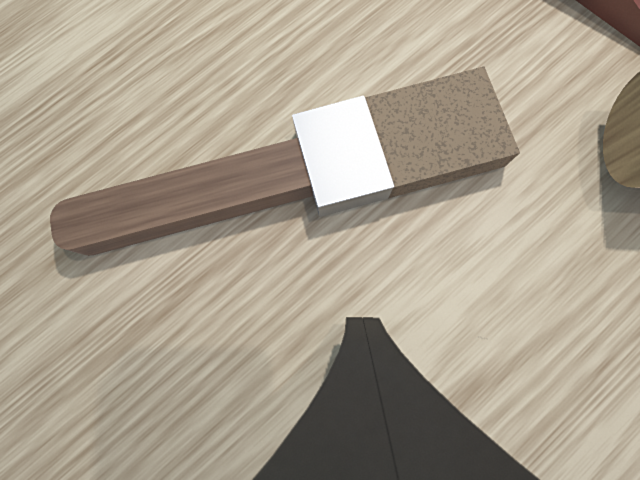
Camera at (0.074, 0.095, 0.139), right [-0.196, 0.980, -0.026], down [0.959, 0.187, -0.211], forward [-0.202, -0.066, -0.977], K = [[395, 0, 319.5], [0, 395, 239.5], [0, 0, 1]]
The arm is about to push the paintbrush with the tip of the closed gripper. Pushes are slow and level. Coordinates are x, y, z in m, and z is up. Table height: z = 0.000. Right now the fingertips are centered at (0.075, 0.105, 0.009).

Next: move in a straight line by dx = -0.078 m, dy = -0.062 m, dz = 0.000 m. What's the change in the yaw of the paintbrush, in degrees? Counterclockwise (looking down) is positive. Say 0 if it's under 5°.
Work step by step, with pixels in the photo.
The push goes from (361, 335) to (232, 88).
In the photo, it goes mostly up.
The center of mass is at (310, 166).
The push's line passes left of the center of mass.
Pushing up, left of the center of mass, turns it clockwise.
Answer: -32
